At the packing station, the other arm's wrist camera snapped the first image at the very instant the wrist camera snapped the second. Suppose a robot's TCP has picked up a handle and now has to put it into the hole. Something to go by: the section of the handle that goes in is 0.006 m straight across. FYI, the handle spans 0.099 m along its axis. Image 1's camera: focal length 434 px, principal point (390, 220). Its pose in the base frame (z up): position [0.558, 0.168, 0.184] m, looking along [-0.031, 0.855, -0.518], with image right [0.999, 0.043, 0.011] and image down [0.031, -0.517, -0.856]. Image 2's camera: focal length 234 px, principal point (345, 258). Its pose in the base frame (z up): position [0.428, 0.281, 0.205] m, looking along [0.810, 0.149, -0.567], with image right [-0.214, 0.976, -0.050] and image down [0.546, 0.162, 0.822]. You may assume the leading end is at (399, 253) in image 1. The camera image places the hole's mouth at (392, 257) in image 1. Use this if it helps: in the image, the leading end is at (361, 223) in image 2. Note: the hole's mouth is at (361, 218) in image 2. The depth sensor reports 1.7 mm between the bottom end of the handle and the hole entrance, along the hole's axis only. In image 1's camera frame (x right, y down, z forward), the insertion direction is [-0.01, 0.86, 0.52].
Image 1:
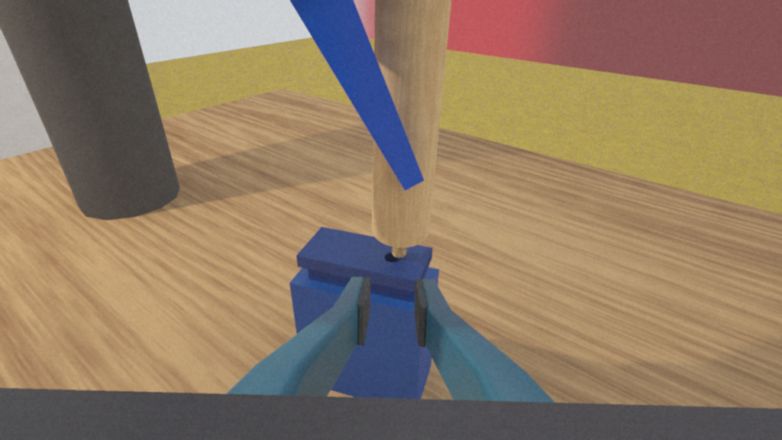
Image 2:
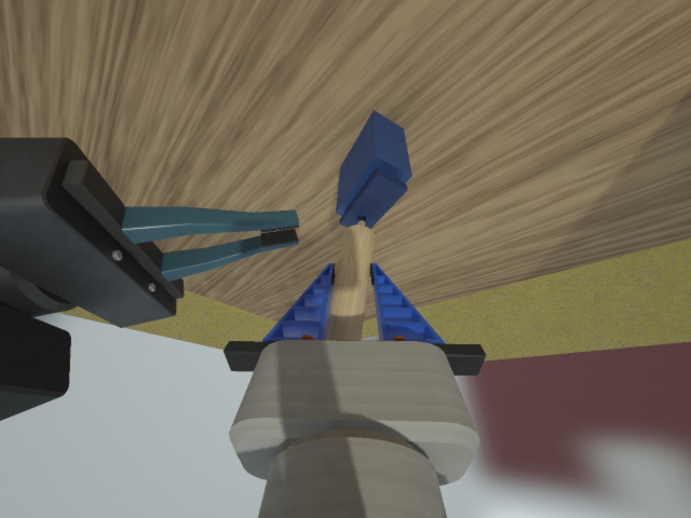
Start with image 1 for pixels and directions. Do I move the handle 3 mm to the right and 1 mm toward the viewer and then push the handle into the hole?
Not yet. That move goes the wrong way. Swing the handle's rear end 6° away from the viewer, pivoting on its leading end. Move the handle 3 mm to the left and 1 mm toward the viewer. Then guide it straight in.
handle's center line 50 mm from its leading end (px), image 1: (405, 145)
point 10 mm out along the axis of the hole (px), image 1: (392, 237)
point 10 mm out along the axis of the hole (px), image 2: (361, 228)
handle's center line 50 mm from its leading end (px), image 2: (351, 278)
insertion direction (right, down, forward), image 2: [0.05, -0.82, 0.57]
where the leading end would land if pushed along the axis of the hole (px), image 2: (361, 221)
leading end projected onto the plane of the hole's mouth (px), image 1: (399, 256)

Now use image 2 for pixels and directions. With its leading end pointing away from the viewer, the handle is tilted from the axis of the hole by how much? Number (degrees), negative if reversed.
0

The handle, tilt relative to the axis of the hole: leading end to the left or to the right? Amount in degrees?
right, 7°

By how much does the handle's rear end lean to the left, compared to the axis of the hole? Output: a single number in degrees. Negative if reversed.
+7
